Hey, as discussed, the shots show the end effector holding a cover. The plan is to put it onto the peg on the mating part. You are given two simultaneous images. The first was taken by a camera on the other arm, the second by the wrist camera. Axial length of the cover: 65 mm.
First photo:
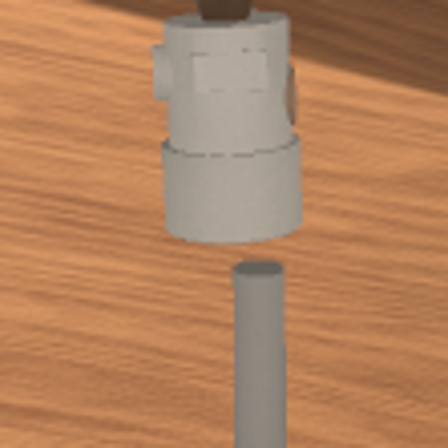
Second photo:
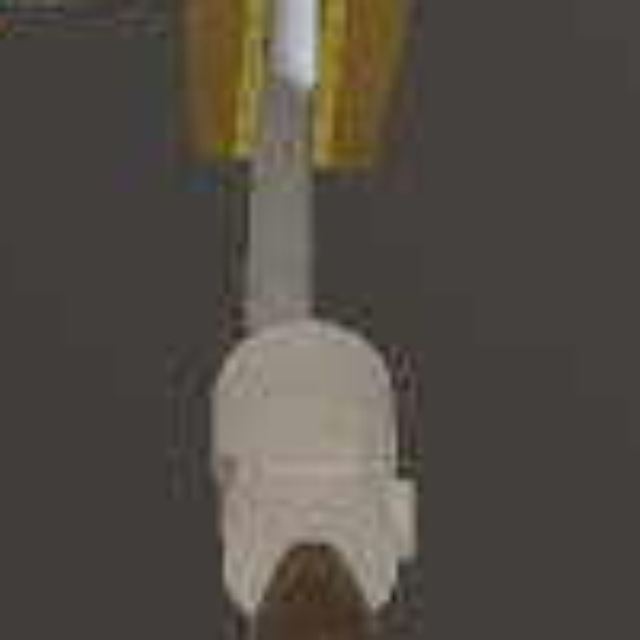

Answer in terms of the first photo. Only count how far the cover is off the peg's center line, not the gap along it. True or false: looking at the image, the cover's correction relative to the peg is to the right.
True
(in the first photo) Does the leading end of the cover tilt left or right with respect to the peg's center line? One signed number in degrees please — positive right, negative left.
2
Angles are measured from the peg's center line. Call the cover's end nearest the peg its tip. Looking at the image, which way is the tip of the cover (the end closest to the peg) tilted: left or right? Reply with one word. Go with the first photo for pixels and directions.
right
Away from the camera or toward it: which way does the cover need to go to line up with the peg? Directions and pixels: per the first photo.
toward
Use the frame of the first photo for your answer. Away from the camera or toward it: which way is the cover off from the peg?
away
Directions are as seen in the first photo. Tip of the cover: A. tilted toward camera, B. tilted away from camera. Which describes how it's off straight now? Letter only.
A
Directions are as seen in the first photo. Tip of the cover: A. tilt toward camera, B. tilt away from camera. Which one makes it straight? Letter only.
B
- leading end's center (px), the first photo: (234, 225)
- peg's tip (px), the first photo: (259, 268)
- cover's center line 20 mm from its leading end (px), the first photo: (226, 50)
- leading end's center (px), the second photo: (303, 393)
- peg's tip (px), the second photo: (277, 315)
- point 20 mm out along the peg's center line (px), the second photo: (274, 441)
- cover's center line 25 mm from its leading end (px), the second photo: (311, 578)
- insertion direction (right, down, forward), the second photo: [0.00, -0.36, 0.93]
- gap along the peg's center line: 2.9 mm
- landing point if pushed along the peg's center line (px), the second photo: (303, 376)
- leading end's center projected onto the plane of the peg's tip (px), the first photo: (234, 250)
